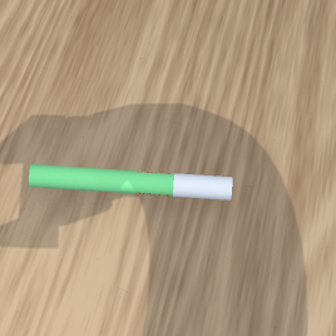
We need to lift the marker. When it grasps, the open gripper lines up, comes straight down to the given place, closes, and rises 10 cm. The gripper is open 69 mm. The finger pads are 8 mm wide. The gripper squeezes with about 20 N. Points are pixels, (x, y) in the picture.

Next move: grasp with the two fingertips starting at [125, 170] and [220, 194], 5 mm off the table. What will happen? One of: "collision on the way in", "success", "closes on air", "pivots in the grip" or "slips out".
collision on the way in
